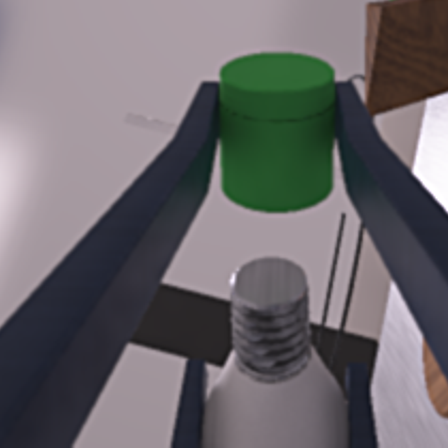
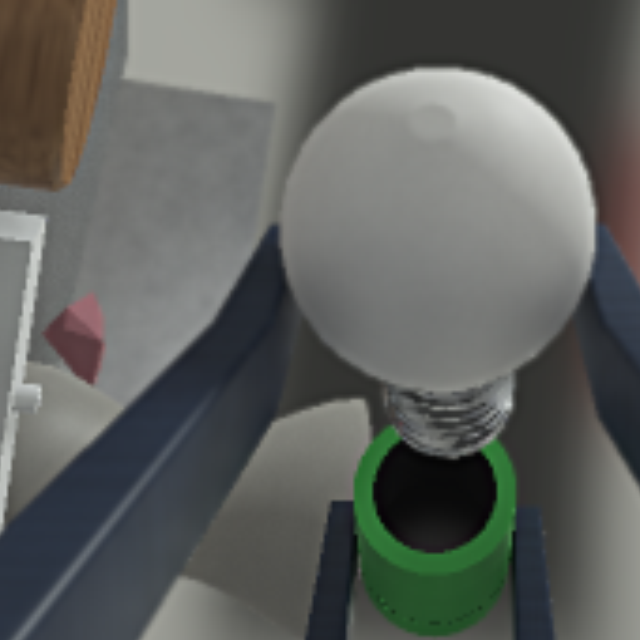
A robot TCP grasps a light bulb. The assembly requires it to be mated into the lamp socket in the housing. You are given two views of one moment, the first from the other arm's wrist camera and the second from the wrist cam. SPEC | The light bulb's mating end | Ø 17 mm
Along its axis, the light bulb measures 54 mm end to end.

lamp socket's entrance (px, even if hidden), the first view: (277, 181)
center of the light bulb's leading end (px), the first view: (269, 279)
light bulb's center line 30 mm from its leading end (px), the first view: (274, 405)
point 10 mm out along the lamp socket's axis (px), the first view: (277, 226)
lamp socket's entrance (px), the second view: (434, 489)
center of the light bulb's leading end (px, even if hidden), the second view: (448, 397)
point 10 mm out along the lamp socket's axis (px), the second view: (435, 456)
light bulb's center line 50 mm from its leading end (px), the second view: (433, 148)
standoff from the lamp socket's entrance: 23 mm
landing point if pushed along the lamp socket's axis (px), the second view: (447, 478)
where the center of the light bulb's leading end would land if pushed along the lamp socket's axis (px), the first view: (269, 177)
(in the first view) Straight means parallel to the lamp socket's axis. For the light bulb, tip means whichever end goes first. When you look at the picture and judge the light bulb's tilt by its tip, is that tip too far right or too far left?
The tip is too far left.
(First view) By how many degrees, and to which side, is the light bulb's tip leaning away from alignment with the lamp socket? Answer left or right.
2 degrees, left
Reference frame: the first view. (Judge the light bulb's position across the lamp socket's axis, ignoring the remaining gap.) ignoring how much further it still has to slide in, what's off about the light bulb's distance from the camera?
it's too far
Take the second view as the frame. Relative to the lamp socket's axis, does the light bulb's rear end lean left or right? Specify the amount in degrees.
left, 2°
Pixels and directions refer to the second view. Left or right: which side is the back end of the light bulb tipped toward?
Left
